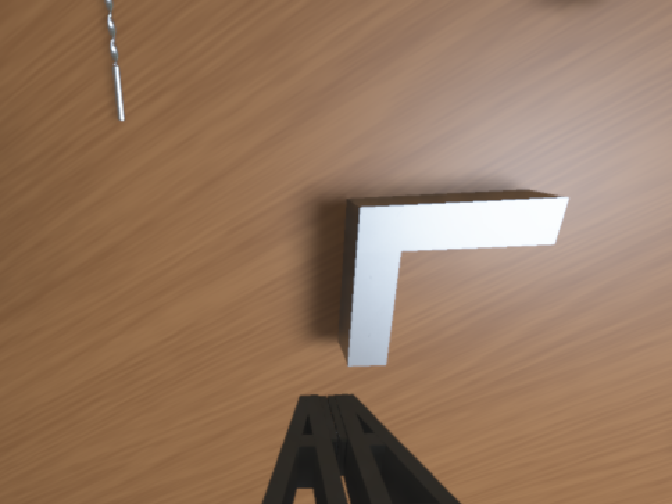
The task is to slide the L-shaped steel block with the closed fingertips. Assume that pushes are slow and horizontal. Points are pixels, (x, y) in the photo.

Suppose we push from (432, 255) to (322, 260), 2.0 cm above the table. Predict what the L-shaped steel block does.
It slides along with almost no turn.
